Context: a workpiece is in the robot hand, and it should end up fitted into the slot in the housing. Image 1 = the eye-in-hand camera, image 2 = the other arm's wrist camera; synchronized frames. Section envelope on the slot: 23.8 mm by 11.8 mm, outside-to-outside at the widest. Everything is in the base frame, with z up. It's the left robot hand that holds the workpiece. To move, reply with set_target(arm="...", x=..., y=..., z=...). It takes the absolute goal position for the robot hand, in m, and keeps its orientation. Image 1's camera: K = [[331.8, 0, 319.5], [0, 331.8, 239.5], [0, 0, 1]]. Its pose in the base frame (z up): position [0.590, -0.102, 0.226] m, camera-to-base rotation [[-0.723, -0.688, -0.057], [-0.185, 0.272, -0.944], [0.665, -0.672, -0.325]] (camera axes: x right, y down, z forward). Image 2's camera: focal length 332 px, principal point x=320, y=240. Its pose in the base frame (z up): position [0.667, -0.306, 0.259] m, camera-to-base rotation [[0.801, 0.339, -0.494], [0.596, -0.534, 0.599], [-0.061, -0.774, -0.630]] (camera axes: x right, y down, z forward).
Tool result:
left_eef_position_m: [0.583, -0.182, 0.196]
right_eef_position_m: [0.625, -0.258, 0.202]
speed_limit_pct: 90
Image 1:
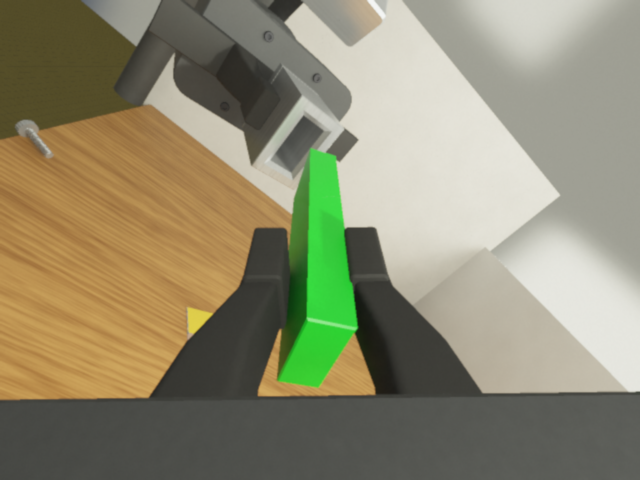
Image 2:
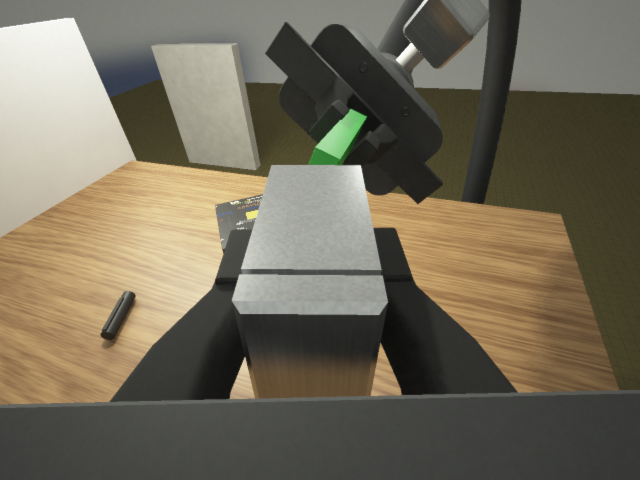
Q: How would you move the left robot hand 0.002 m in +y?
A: set_target(arm="left", x=0.583, y=-0.180, z=0.196)
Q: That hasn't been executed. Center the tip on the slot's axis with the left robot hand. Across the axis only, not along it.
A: set_target(arm="left", x=0.583, y=-0.182, z=0.196)
